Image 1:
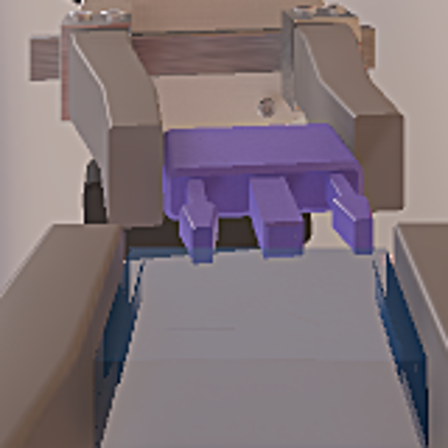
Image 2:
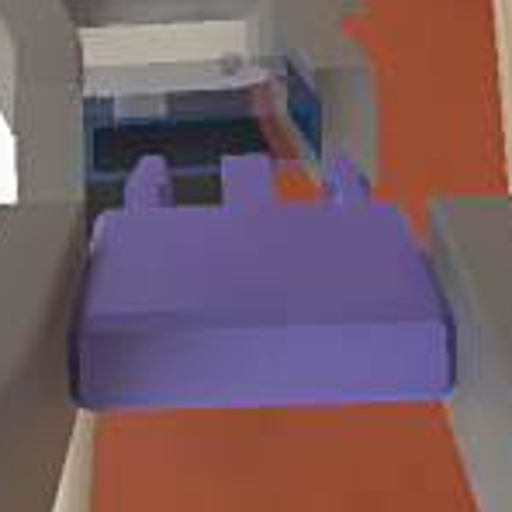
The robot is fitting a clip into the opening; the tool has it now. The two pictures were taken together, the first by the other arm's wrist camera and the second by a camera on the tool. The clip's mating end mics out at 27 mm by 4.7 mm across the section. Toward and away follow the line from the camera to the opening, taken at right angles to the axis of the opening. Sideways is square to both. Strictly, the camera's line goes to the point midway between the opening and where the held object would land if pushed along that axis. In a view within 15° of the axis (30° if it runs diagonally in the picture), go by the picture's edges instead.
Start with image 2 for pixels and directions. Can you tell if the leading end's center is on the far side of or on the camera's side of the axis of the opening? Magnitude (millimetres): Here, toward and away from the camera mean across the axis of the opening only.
Far side, 1.4 mm
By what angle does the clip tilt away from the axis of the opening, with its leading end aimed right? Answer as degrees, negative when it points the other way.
6
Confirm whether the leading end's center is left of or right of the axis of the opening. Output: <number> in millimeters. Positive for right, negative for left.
3.2
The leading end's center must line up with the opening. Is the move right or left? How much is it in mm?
Left, 3.2 mm
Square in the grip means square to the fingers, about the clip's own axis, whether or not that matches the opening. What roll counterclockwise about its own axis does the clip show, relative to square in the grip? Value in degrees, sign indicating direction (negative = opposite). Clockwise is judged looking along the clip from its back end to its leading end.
0
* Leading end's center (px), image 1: (284, 241)
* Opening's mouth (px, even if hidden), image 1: (258, 281)
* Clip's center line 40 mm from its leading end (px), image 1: (248, 146)
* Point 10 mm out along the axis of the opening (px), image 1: (257, 245)
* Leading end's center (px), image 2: (245, 173)
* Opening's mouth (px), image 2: (204, 142)
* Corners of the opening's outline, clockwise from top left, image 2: (92, 127), (312, 112), (313, 157), (93, 173)
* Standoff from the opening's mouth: 10.6 mm
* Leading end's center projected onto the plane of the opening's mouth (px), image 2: (232, 143)
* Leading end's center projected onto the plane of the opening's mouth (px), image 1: (287, 278)
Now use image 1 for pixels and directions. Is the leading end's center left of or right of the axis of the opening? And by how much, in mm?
Right, 3.5 mm
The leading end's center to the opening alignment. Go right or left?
Left
